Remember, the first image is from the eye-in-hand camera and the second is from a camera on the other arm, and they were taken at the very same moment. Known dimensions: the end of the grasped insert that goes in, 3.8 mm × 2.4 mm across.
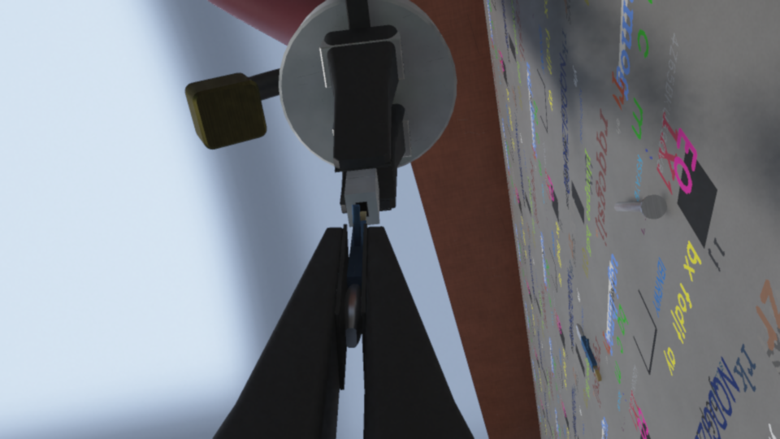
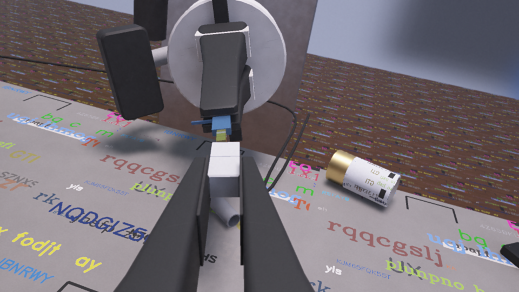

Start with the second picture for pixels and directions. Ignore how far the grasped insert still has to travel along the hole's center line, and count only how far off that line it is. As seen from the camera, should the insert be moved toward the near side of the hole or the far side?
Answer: near
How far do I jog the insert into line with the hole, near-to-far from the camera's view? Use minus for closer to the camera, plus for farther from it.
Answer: -0.6 mm
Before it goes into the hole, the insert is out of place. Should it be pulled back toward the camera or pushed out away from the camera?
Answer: Pulled back
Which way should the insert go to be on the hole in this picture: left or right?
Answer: right
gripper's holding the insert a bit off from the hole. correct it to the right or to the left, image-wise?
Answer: to the right
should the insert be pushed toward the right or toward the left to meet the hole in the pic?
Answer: toward the right
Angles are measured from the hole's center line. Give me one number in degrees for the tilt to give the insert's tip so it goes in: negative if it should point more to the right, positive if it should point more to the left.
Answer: +2°
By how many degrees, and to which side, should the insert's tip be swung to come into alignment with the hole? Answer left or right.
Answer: 2 degrees, left
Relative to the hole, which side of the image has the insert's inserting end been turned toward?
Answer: Right
